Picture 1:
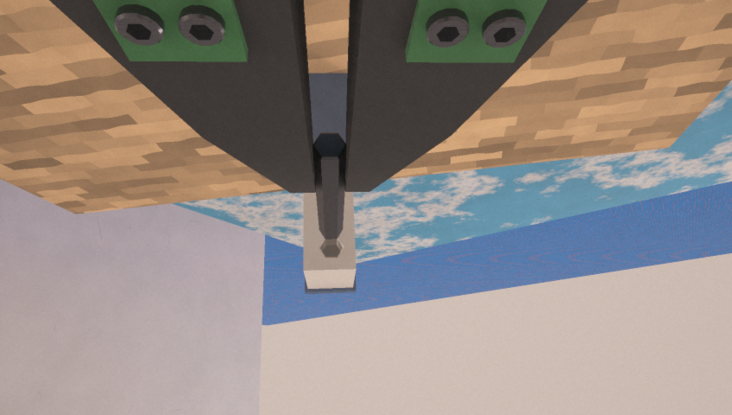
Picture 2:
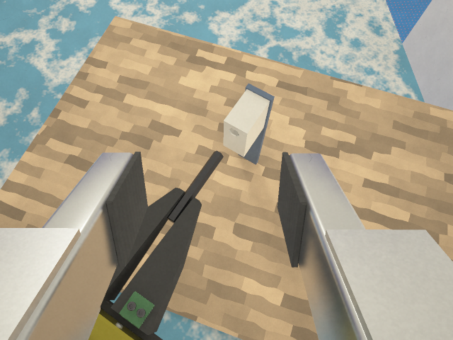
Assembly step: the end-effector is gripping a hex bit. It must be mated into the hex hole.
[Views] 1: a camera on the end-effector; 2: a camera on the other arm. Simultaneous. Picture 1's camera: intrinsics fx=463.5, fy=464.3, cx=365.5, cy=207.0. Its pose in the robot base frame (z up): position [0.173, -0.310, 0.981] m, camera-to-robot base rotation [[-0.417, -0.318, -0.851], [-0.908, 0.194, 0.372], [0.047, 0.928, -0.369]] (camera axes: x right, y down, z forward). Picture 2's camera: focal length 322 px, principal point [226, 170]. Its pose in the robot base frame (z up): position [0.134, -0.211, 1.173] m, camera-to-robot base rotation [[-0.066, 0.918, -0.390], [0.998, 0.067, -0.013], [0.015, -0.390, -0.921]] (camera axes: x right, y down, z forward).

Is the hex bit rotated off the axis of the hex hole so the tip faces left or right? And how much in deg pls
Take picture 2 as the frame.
0°
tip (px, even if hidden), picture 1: [331, 229]
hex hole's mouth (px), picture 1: [331, 247]
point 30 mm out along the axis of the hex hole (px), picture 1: [330, 226]
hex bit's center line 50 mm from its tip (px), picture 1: [330, 178]
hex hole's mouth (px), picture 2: [234, 132]
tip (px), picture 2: [219, 153]
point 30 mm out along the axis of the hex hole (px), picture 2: [216, 158]
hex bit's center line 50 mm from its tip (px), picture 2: [186, 199]
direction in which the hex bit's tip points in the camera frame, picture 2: [0.53, -0.78, 0.34]
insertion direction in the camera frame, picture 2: [0.53, -0.78, 0.34]
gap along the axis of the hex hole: 25.0 mm
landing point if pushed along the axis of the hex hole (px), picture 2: [234, 132]
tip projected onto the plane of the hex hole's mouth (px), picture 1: [331, 247]
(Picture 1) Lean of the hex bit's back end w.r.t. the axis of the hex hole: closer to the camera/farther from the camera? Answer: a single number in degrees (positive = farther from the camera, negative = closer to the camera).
0
